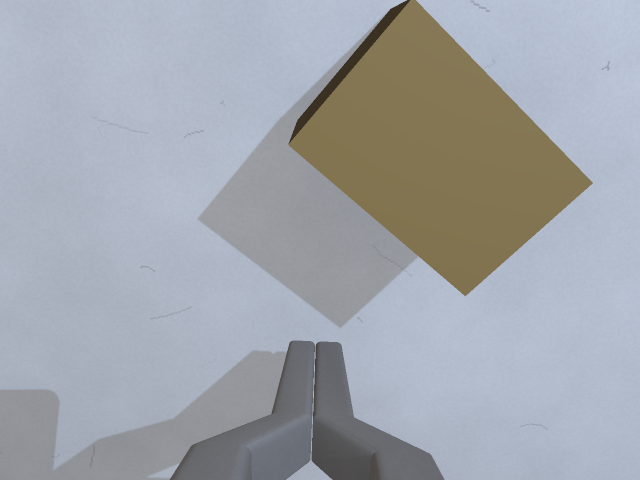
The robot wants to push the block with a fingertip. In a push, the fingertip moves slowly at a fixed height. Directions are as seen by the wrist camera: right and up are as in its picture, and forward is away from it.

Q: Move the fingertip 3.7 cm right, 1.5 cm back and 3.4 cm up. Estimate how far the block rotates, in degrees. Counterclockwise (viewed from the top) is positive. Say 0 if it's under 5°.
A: 31

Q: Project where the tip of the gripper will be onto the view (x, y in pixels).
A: [474, 232]

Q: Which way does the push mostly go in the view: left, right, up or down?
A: right

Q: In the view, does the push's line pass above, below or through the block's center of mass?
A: Below it

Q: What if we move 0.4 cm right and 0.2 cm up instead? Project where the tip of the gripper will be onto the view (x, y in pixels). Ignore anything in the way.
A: [329, 357]

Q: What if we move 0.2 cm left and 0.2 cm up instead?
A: [305, 354]

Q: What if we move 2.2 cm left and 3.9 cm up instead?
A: [230, 214]

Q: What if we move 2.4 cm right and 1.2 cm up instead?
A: [404, 318]
